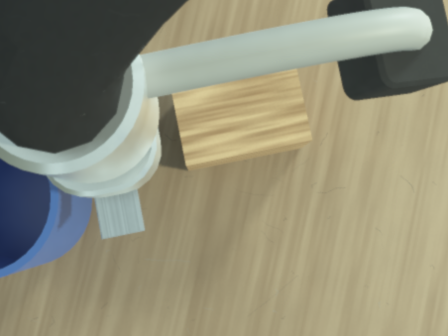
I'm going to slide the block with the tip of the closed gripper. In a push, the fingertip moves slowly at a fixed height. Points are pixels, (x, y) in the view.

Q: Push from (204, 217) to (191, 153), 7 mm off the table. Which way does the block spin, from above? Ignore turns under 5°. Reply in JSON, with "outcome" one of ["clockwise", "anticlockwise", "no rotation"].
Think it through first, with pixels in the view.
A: In the view, it goes mostly up.
The center of mass is at (239, 120).
The push's line passes left of the center of mass.
Pushing up, left of the center of mass, turns it clockwise.
Answer: {"outcome": "clockwise"}
